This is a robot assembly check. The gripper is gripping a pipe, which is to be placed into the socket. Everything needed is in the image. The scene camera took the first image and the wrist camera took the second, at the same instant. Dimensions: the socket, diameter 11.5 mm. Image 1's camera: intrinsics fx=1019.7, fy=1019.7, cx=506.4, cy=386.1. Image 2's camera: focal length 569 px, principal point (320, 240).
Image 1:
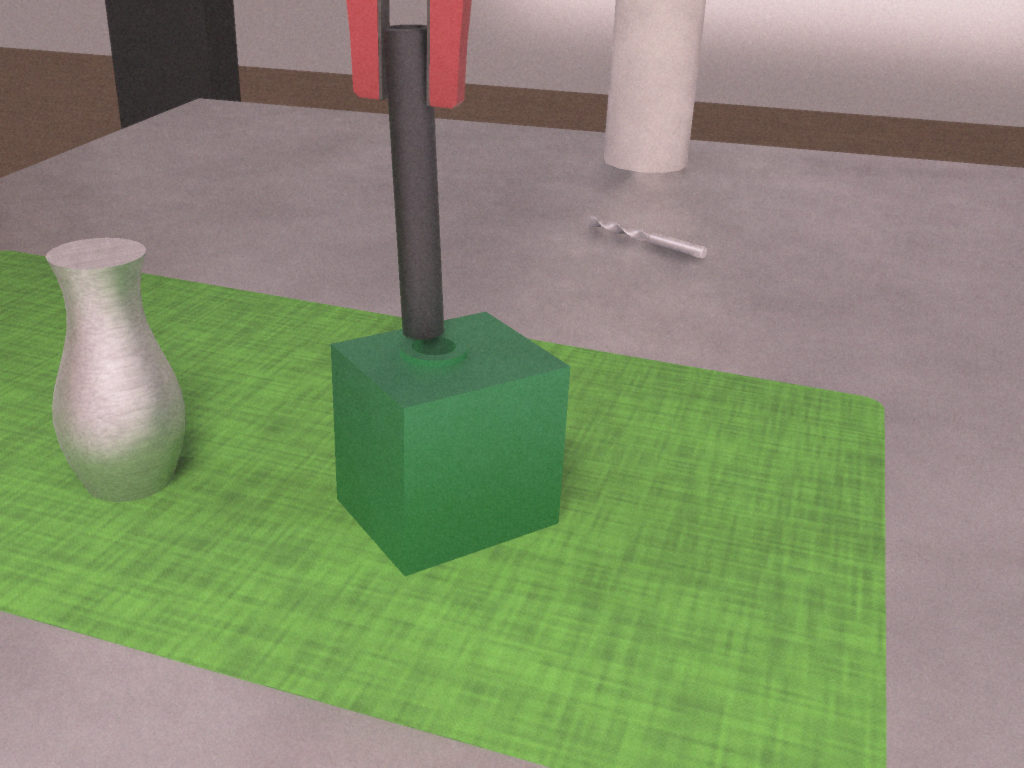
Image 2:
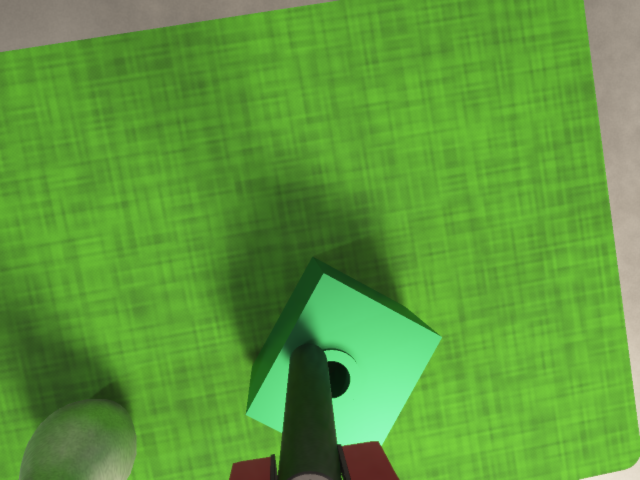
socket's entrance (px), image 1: (434, 345)
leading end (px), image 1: (423, 331)
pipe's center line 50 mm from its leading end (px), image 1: (413, 143)
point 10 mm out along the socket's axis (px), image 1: (434, 310)
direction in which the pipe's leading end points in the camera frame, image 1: [0.01, 0.90, 0.43]
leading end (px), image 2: (308, 362)
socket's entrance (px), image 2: (331, 379)
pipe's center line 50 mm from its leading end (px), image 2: (309, 433)
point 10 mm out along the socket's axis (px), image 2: (334, 391)
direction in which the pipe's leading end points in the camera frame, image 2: [-0.02, -0.08, 1.00]
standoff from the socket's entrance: 0 mm
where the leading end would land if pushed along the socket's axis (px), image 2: (308, 361)
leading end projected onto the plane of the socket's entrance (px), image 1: (423, 332)
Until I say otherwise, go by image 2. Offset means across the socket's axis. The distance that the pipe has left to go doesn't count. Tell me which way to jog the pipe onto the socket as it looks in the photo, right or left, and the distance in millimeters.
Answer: Right, 5 millimeters
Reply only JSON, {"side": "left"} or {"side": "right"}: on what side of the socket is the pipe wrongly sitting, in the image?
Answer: {"side": "left"}
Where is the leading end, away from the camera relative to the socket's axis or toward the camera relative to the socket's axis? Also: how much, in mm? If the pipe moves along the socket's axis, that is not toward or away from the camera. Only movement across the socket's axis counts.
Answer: toward, 7 mm
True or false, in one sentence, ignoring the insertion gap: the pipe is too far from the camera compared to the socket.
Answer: False, it is not too far from the camera.
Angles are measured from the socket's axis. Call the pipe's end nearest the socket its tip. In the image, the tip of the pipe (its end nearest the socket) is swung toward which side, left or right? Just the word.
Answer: right
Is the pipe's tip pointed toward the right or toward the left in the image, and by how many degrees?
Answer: Toward the right, 3°
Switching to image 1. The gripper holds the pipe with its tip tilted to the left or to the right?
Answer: The tip is tilted to the right.
